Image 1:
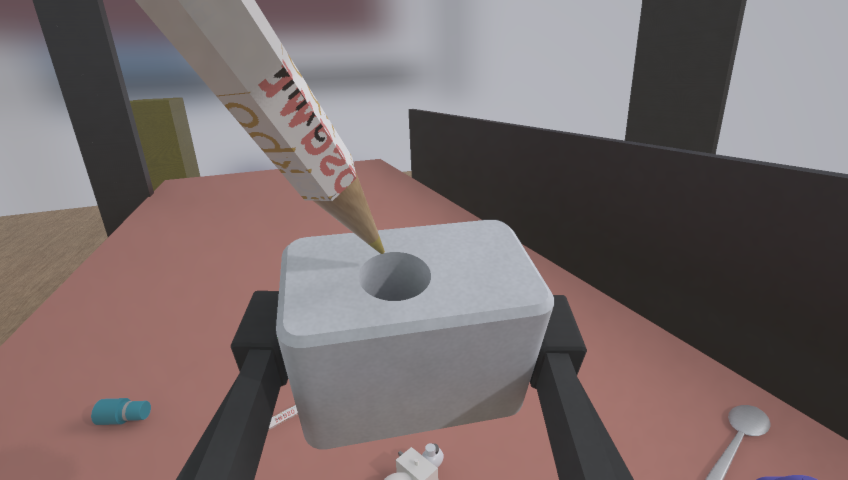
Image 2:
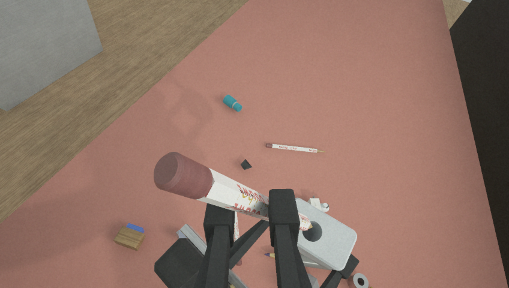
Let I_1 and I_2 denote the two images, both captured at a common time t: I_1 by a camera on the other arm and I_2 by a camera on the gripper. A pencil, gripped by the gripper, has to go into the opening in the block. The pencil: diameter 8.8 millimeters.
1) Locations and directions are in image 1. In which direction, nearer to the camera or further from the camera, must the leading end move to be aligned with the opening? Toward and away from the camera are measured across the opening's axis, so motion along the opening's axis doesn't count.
nearer
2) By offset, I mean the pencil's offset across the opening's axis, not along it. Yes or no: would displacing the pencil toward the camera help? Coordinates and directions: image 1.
Yes
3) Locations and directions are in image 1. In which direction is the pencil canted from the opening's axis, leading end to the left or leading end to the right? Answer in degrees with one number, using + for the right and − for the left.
21
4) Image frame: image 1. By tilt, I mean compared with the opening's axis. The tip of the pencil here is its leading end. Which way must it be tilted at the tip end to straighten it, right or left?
left
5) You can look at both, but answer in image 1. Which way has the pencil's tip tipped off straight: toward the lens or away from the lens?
Away from the lens, by 17°.
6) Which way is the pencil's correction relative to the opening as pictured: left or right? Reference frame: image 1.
Right
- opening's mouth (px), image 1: [394, 274]
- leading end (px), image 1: [382, 252]
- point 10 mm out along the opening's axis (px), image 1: [394, 228]
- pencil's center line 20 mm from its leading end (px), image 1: [325, 174]
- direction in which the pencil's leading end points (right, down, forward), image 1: [0.31, 0.54, 0.79]
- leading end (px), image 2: [311, 226]
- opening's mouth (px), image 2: [312, 231]
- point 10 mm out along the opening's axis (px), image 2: [315, 229]
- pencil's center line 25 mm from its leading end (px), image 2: [300, 222]
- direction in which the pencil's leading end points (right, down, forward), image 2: [0.44, 0.36, 0.82]
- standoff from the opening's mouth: 4.3 mm
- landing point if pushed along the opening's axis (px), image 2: [310, 227]
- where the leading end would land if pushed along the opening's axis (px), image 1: [383, 270]
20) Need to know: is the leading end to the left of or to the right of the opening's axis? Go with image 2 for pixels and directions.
left
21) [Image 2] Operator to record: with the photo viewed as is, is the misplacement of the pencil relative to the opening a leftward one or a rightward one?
Leftward
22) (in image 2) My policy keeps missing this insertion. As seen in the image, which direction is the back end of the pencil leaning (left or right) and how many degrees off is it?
Left, 26 degrees
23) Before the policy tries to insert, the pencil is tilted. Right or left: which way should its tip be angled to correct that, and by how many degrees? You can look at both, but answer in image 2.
Left, 26 degrees
